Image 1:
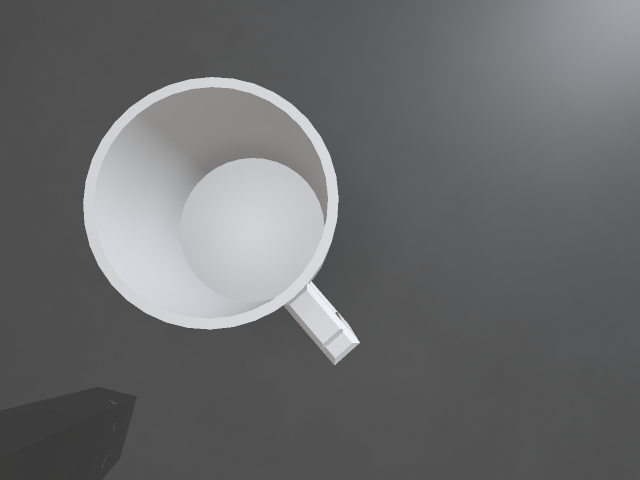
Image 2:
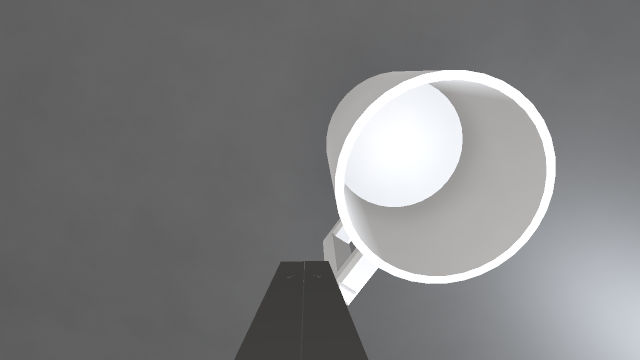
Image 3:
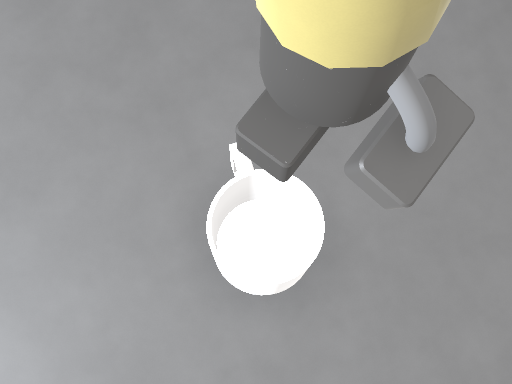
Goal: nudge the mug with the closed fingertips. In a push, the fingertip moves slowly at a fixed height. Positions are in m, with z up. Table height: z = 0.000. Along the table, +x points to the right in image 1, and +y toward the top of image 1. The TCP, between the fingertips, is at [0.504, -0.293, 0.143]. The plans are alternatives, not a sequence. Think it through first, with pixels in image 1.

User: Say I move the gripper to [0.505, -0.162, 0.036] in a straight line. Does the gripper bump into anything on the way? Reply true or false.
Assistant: Path of the gripper's tip: [112, 420] to [235, 60]
Height above the table: 0.143 m to 0.036 m
After 0.108 m, a finger hits the mug at [194, 88].
Answer: true

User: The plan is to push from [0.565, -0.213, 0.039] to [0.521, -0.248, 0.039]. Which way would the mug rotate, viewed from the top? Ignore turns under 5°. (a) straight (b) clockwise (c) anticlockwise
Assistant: Center of mass: [248, 230]
Path: [363, 161] to [266, 237]
Looking along the push, its line passes 0.008 m left of the center of mass.
Pushing on the left turns it clockwise.
Answer: b

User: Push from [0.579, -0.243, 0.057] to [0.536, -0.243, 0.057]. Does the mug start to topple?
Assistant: Center of mass: [248, 230]
Path: [401, 221] to [297, 223]
The push is 0.057 m up, and the edge of the base is 0.045 m past the center of mass.
Tipping takes table friction over about 0.8, and most tables have less.
Answer: No
